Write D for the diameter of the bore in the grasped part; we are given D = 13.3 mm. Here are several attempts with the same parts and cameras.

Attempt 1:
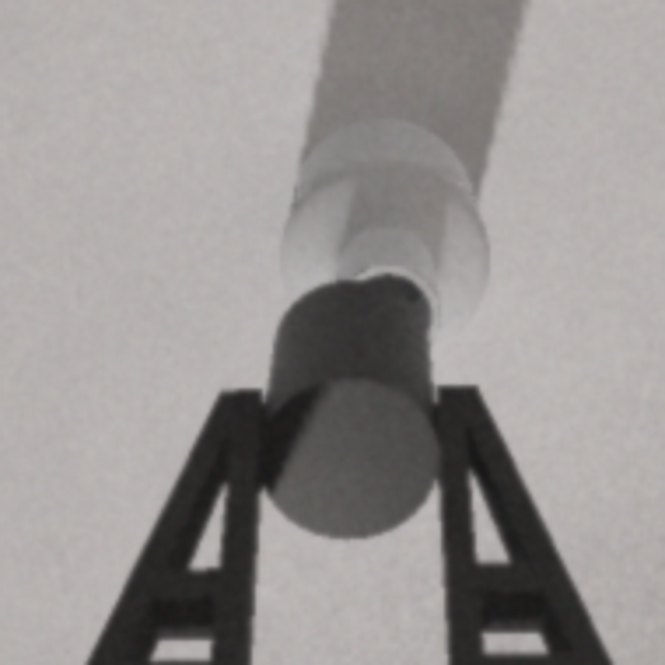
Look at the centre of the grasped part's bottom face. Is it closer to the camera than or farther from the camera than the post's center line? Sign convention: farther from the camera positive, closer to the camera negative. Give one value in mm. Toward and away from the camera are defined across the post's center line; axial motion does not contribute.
-0.2
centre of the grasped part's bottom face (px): (351, 350)

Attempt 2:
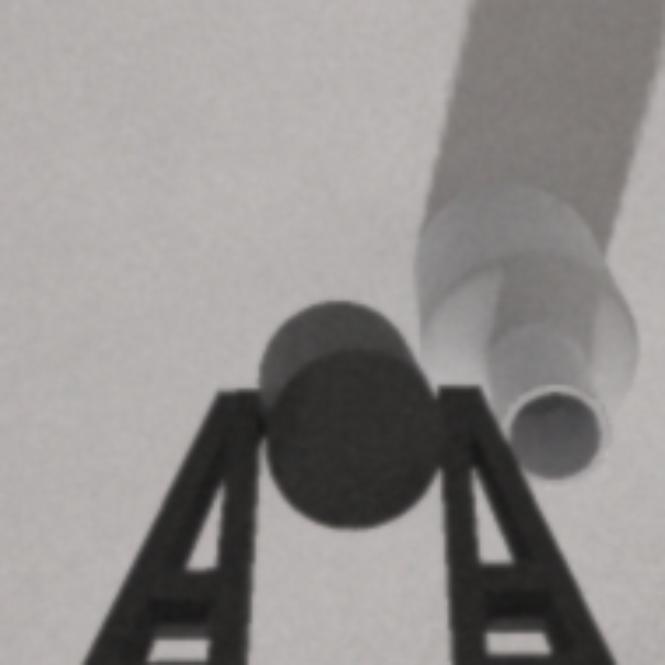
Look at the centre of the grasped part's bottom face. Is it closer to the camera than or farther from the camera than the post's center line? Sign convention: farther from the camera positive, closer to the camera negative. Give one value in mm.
-12.0
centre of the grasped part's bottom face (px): (336, 378)

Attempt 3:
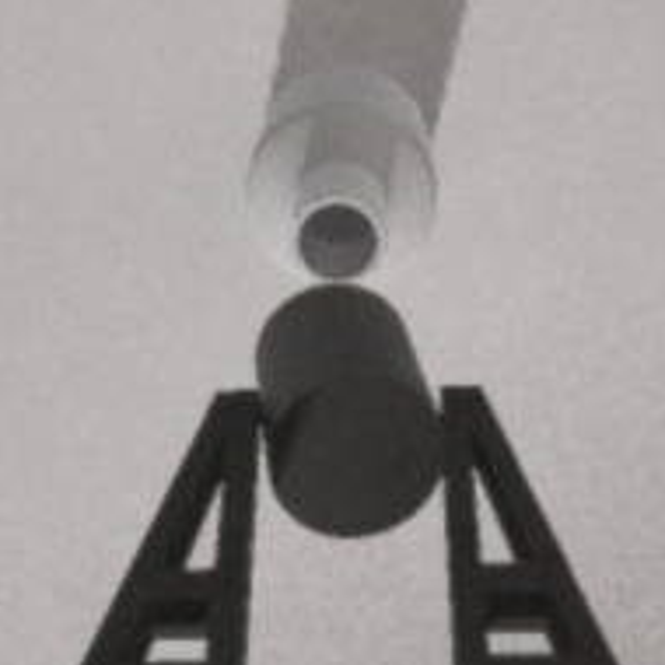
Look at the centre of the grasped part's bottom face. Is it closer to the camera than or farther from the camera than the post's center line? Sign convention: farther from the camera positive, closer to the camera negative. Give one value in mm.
3.3
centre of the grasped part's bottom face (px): (332, 354)

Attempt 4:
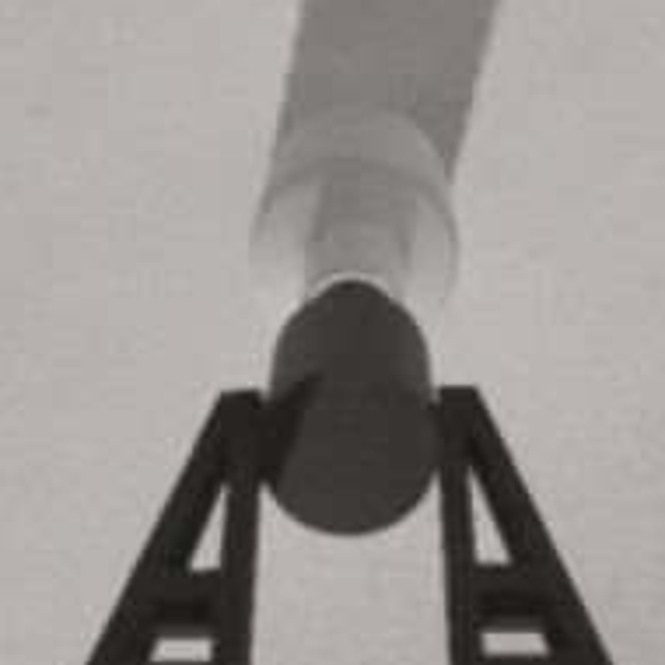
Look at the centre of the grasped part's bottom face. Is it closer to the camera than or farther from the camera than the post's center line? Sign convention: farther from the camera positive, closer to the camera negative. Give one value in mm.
0.0
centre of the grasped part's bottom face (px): (351, 362)

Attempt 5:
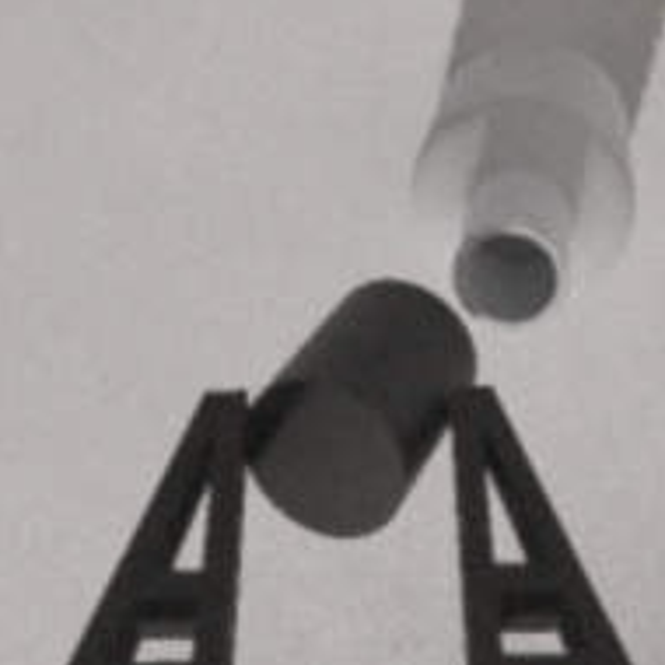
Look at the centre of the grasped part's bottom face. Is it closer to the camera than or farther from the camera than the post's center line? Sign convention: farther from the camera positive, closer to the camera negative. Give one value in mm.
8.9
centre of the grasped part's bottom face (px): (403, 349)

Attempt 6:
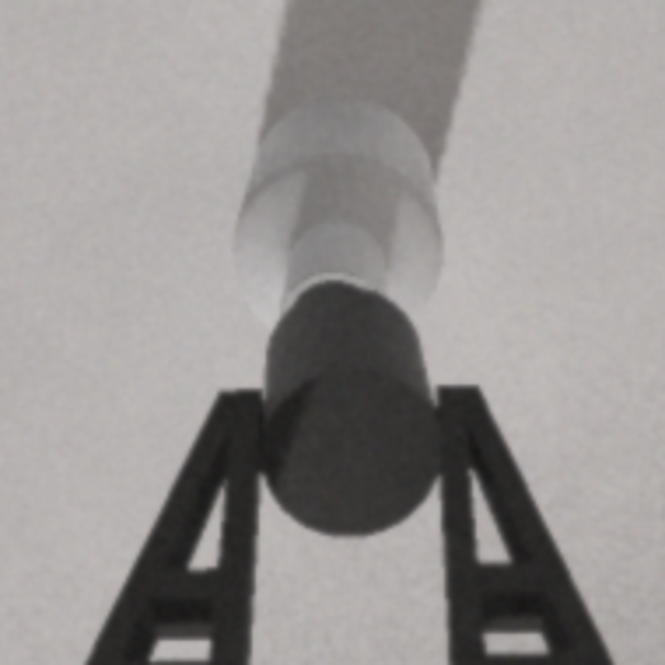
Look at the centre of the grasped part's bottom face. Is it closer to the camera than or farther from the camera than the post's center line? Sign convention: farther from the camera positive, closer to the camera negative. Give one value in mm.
-0.8
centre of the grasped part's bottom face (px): (344, 359)

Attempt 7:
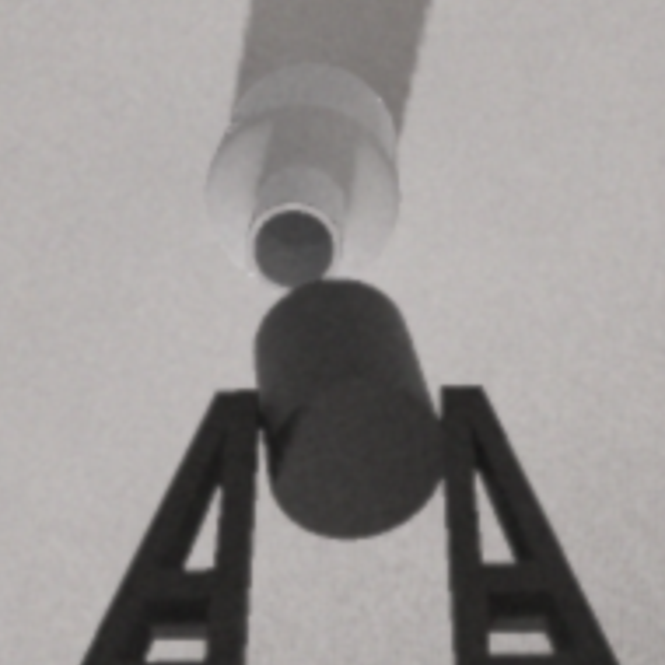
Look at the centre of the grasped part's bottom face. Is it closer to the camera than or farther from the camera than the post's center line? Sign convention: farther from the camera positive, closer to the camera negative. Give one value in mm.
1.2
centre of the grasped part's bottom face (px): (331, 347)

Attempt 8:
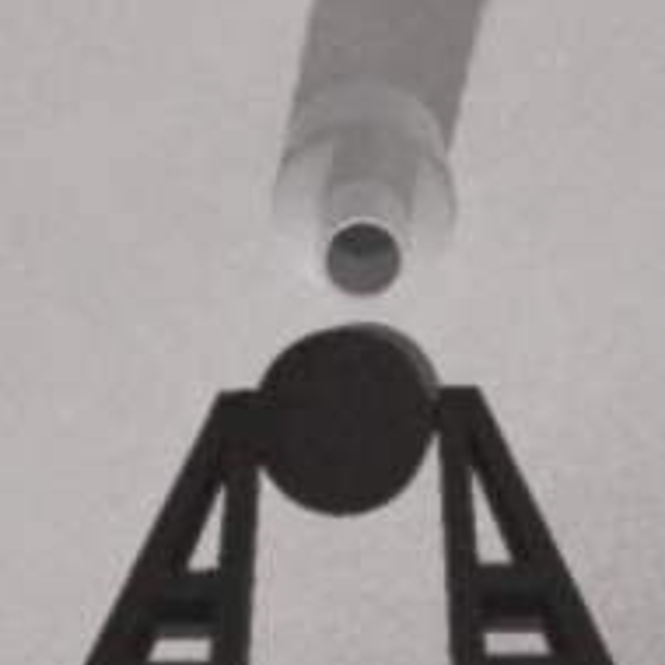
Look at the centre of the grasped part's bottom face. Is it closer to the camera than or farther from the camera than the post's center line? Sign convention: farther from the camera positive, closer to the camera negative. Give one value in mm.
3.1
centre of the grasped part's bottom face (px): (364, 402)
